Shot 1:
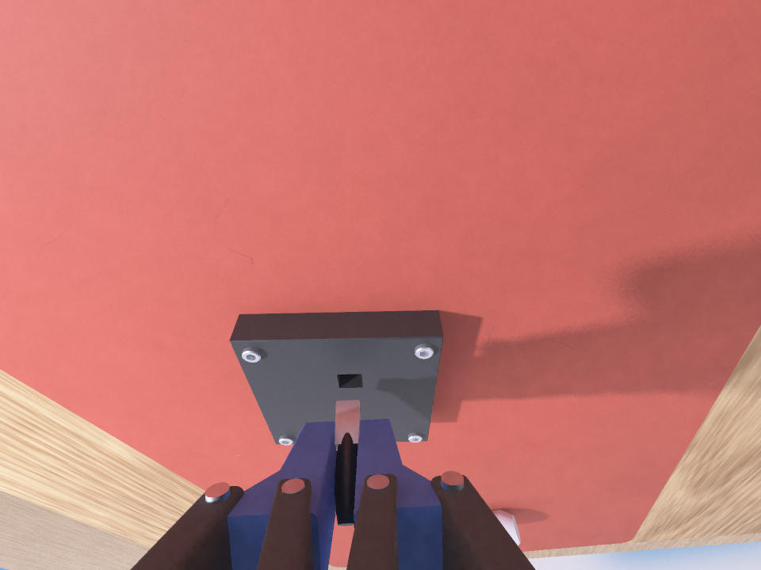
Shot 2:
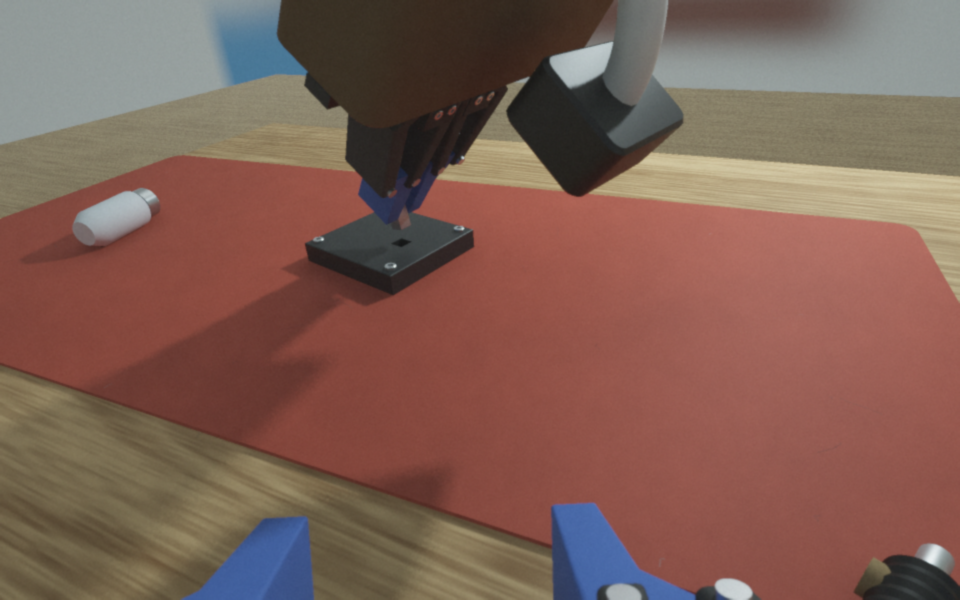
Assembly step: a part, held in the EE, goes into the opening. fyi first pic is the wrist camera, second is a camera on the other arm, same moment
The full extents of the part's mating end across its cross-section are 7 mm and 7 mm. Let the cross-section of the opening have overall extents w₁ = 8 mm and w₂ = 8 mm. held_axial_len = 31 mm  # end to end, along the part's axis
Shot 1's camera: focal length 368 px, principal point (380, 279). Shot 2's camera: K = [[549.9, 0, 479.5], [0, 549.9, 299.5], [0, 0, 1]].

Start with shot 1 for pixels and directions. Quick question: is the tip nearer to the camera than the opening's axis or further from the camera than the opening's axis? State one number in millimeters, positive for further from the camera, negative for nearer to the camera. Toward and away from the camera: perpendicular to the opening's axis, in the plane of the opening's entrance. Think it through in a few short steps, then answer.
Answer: Shot 1: tip at (348, 403), opening at (350, 381)
Shot 2: tip at (401, 227), opening at (401, 242)
Let g be the gap along the axis, d the offset away from shot 1's camera, and s the offset to the right in shot 1
s ≈ -0.1 mm
In shot 1 it looks 6.7 mm out along the axis: 0.84 g + 0.54 d = 6.7
In shot 2 it looks 1.3 mm across the axis (right is positive): -0.58 d - 0.81 s = 1.3
Solving: g = 9.3 mm, d = -2.1 mm
Final answer: -2.1

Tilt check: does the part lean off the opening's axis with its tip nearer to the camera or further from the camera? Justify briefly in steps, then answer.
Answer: If it were straight, the part would be seen about 60° from end-on
It's seen about 71° from end-on
Its tail end leans 71 - 60 = 11° further from the camera, so its tip points nearer to the camera
Final answer: Nearer

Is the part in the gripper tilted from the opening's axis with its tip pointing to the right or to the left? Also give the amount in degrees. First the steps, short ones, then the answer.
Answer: Tip at (348, 403)
30 mm back along its center line: (347, 519)
If it were straight, that would be at (342, 514)
The difference has a component of 5.3 px to the right
At about 3.97 px/mm, that's 5.3 / 3.97 = 1.3 mm
Its tail end leans asin(1.3 / 30) = 2° that way, so its tip points to the left
Final answer: 2° left
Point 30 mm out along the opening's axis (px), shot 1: (345, 477)
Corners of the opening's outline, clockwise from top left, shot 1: (337, 374), (361, 373), (362, 387), (339, 388)
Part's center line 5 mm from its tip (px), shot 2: (399, 218)
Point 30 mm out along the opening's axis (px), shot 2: (393, 188)
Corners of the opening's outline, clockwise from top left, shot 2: (390, 243), (401, 238), (412, 241), (401, 247)
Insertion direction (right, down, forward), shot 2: [0.05, 0.85, 0.52]
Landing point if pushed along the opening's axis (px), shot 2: (404, 243)
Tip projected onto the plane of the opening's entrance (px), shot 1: (350, 377)
